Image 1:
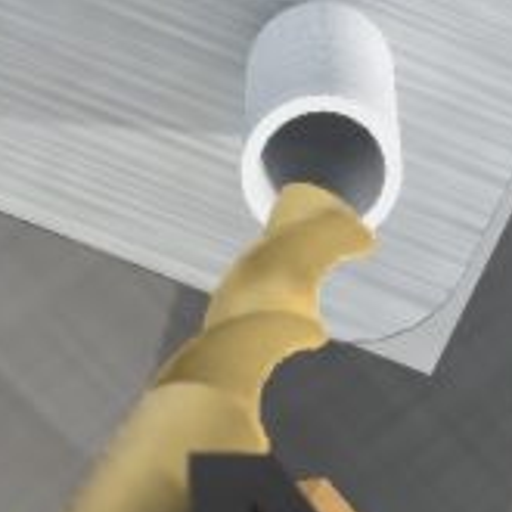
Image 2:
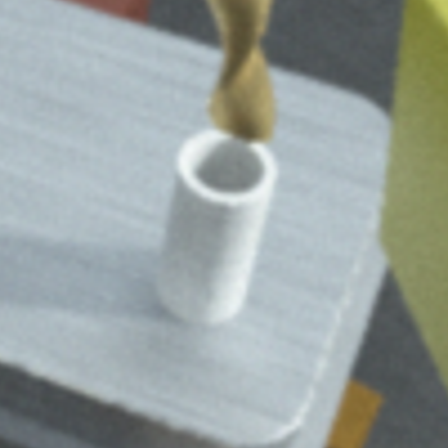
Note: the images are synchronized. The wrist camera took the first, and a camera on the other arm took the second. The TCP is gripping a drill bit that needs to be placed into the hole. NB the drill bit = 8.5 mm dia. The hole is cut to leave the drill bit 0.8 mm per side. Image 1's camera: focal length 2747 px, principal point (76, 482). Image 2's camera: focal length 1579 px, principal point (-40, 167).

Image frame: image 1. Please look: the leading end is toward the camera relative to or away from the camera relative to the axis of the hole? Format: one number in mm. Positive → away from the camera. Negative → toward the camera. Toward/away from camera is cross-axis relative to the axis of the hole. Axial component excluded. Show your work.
Image 1: leading end at (328, 219), hole at (321, 172)
Image 2: leading end at (241, 129), hole at (227, 166)
Let g be the gap along the axis, d the offset away from image 1's camera, and s the offset to the right in image 1
s ≈ 0.5 mm
In image 1 it looks 3.6 mm out along the axis: 0.33 g + 0.94 d = 3.6
In image 2 it looks 4.9 mm out along the axis: 0.68 g - 0.7 d + 0.21 s = 4.9
Solving: g = 8.1 mm, d = 1.0 mm
=> 1.0
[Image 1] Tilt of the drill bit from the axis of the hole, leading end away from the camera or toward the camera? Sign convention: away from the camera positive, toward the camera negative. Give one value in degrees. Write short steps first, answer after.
Leading end at (328, 219)
50 mm back along its center line: (183, 459)
If it were straight, that would be at (336, 510)
The difference has a component of 47.4 px toward the camera
At about 15.1 px/mm, that's 47.4 / 15.1 = 3.1 mm
Its tail end leans asin(3.1 / 50) = 4° that way, so its leading end points away from the camera
=> 4
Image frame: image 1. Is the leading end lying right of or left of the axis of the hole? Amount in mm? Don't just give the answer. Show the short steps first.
Leading end at (328, 219), hole at (321, 172)
Gap along the axis ≈ 8.1 mm
Pushed straight in, it lands at (327, 184)
Its miss has a component of 6.1 px right
Scale that way ≈ 12.78 px/mm
Offset = 6.1 / 12.78 = 0.5 mm
=> Right, 0.5 mm
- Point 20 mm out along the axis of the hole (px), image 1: (323, 264)
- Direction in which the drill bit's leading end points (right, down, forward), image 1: [0.26, -0.37, 0.89]
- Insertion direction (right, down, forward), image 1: [0.07, -0.43, 0.90]
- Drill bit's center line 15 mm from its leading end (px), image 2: (238, 39)
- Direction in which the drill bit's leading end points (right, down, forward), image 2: [0.15, 0.70, 0.70]
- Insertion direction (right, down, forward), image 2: [-0.03, 0.66, 0.75]
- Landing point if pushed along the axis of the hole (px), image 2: (231, 171)
